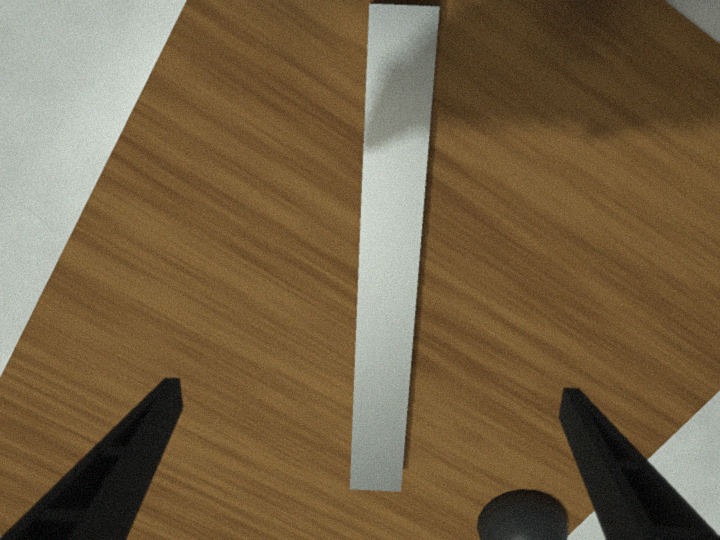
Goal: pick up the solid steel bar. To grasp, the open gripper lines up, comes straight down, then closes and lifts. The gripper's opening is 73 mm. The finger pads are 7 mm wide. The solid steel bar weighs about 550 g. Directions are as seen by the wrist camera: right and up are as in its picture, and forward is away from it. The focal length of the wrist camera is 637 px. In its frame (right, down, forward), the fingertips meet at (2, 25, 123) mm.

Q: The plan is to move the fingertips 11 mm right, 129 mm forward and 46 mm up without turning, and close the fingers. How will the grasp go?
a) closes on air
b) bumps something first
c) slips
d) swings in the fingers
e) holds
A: e

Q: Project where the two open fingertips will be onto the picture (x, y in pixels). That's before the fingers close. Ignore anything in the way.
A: (300, 214) and (485, 218)

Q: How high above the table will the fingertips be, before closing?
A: 6 mm

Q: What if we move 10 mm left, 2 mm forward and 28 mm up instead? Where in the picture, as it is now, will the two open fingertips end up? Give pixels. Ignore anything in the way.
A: (133, 248) and (506, 256)
